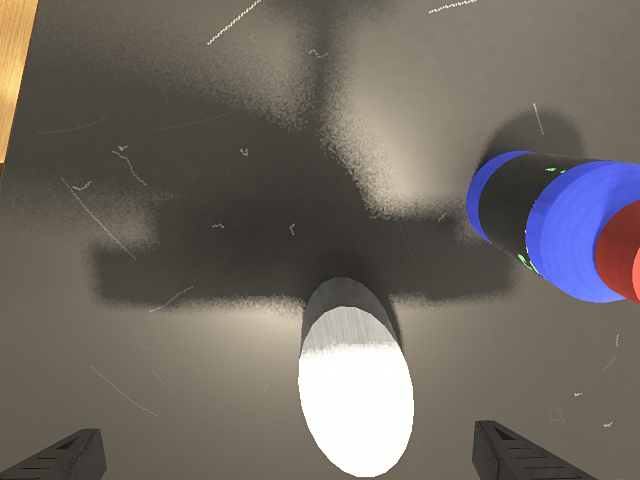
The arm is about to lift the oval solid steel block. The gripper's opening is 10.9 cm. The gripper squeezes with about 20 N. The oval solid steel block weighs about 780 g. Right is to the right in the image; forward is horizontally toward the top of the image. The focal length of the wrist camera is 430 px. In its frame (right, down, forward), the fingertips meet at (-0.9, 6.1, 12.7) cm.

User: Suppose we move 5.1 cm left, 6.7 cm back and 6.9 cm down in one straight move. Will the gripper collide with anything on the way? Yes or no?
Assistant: Yes

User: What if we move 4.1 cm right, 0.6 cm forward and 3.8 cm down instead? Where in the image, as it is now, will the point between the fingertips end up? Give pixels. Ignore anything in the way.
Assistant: (402, 359)

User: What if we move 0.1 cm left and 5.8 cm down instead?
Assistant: (295, 347)

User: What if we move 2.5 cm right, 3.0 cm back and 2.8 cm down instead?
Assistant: (362, 458)
